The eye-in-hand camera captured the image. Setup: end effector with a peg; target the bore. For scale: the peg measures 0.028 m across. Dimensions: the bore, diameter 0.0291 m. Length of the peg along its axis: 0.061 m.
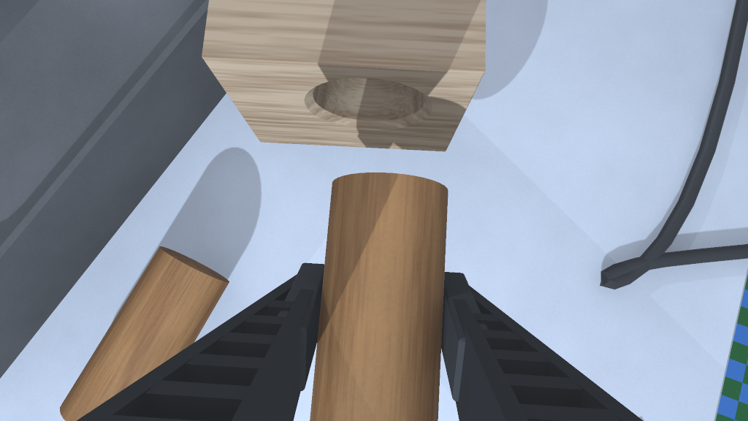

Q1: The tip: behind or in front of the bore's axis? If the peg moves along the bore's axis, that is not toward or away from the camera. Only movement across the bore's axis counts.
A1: in front
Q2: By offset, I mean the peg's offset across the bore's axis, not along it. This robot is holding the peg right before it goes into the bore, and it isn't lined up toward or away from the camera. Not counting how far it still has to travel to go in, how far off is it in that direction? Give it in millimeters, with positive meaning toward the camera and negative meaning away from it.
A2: +4.8 mm
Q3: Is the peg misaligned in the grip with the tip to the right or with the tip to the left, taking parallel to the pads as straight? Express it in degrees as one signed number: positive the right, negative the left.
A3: 1
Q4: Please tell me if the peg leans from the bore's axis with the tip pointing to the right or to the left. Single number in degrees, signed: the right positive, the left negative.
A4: 1
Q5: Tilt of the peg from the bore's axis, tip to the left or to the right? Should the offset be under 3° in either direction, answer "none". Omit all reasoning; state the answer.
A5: none
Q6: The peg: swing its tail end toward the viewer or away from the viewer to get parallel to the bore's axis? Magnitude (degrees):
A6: away, 1°
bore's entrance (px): (368, 107)
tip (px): (389, 188)
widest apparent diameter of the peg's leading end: 116 px
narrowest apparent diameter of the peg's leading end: 29 px
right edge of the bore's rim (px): (424, 110)
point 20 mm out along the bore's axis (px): (364, 181)
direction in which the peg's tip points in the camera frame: [0.07, -0.98, 0.20]
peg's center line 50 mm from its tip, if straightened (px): (379, 407)
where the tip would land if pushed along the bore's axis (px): (393, 100)
